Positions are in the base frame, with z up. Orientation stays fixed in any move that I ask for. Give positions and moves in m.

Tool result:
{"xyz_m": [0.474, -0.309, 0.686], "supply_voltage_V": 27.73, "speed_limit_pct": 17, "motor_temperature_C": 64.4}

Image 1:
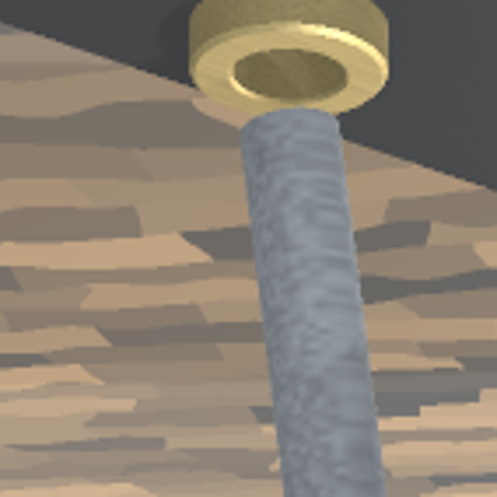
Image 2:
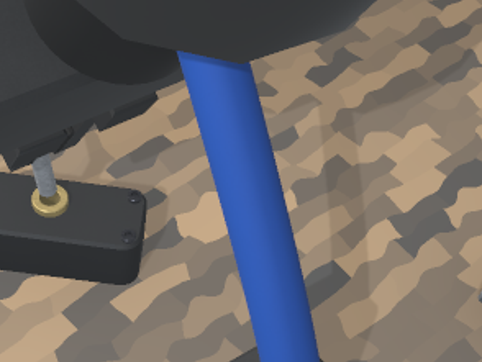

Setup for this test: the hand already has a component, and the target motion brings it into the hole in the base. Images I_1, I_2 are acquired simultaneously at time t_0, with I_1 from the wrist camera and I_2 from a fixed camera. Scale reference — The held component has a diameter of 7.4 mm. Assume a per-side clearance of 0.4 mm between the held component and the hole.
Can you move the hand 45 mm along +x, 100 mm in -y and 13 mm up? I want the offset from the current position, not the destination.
[0.045, -0.100, 0.013]
